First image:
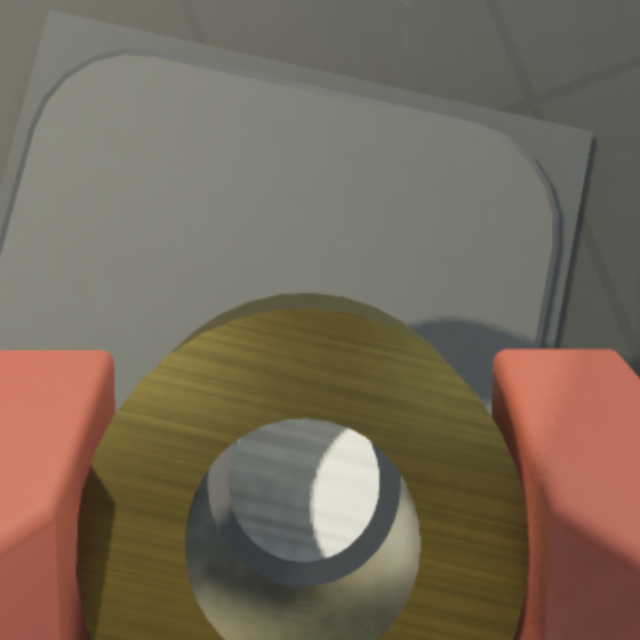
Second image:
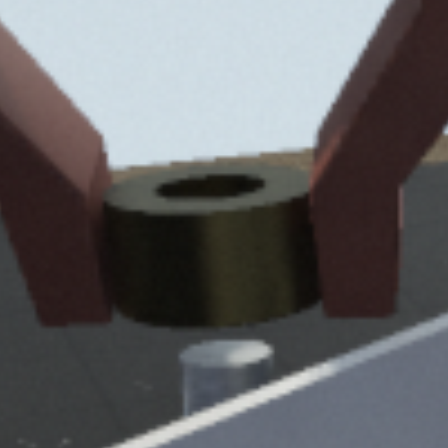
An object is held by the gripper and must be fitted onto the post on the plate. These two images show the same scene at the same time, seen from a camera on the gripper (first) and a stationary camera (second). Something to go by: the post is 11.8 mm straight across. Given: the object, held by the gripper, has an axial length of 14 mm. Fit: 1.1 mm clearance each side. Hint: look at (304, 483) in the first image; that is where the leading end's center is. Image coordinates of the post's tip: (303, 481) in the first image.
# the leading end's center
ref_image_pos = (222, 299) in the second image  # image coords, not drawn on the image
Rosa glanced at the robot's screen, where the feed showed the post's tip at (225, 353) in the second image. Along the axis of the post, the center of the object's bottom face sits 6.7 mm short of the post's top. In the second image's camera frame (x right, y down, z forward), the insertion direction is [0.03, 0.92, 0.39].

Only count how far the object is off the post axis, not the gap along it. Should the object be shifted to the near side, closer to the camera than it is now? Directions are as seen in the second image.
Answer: Yes

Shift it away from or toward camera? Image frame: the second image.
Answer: Toward
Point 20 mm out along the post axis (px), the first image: (303, 560)
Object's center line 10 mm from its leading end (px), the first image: (303, 521)
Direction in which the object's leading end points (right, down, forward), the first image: [-0.01, 0.17, 0.99]
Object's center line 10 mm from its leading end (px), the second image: (214, 221)
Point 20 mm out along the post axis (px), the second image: (210, 197)
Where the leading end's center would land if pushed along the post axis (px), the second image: (227, 349)
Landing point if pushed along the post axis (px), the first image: (304, 462)
